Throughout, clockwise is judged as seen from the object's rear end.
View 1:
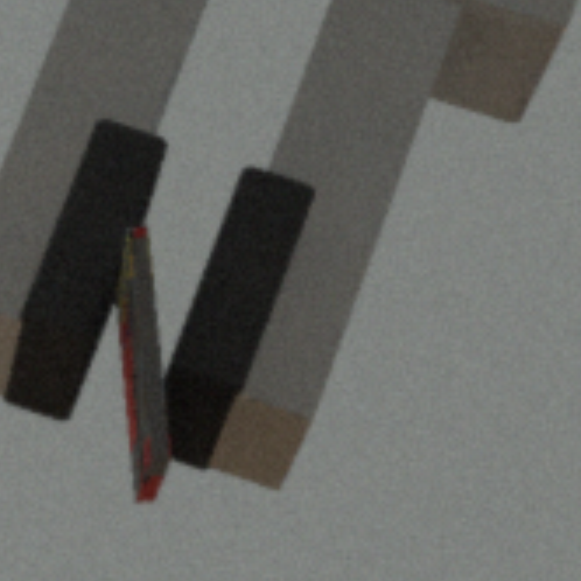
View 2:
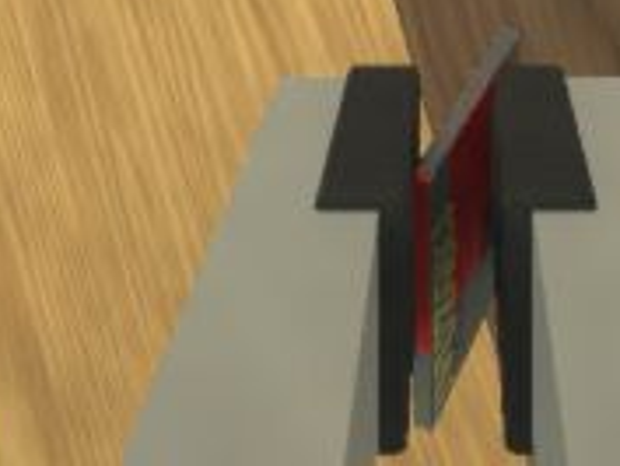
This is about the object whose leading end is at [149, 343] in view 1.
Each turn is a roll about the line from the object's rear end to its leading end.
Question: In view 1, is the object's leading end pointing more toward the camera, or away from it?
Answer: toward
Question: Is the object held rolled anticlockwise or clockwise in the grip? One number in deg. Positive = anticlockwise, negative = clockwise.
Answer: -25
